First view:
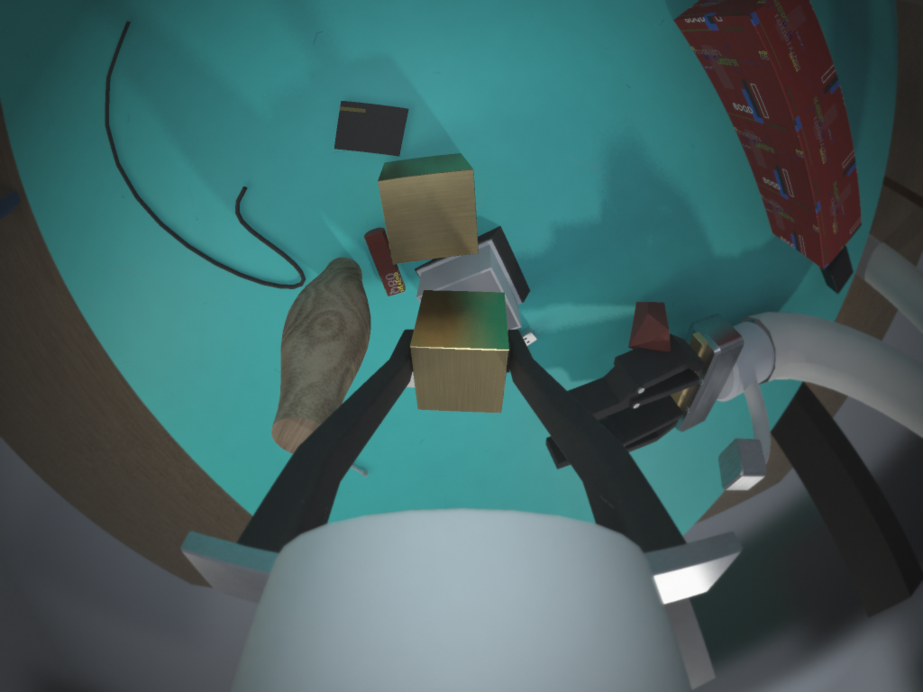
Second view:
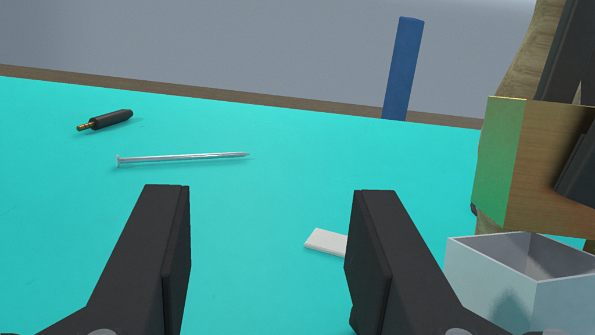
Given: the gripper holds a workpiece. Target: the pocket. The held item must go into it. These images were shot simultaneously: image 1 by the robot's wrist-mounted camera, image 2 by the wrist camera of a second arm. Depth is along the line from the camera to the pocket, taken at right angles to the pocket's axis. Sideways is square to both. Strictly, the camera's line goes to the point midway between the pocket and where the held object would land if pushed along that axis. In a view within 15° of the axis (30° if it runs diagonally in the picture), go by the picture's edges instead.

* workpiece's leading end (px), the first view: (463, 323)
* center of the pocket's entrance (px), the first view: (470, 312)
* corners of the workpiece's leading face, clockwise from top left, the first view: (423, 289), (504, 292), (499, 352), (428, 350)
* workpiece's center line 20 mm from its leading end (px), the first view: (461, 350)
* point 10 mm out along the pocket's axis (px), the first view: (470, 324)
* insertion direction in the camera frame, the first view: [0.02, -0.69, 0.73]
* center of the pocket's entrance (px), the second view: (533, 252)
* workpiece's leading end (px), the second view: (539, 220)
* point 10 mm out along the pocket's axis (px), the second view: (538, 224)
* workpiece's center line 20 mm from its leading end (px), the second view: (550, 163)
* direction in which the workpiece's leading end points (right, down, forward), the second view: [-0.11, 0.98, 0.17]
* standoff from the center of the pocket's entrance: 11 mm
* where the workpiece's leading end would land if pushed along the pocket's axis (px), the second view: (534, 249)
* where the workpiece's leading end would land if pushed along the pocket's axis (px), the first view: (464, 309)
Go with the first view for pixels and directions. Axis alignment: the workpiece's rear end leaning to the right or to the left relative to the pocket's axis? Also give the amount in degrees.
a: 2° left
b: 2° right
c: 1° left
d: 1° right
a
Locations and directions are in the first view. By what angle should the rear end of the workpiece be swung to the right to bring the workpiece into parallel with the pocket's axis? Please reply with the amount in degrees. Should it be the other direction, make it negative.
2
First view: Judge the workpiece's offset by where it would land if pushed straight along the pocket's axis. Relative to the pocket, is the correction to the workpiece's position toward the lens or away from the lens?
Away from the lens
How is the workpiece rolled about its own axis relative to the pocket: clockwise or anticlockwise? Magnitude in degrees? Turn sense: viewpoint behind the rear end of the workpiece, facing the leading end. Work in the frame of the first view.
26° clockwise
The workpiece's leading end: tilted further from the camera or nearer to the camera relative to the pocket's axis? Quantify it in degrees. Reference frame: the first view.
3° further
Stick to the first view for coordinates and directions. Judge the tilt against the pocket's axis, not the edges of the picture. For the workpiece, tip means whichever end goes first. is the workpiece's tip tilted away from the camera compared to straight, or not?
yes
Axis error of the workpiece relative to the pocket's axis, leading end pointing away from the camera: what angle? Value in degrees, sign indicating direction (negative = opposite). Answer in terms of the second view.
-2
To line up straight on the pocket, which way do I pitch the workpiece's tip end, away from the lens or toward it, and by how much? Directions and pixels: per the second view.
Away from the lens, 2°
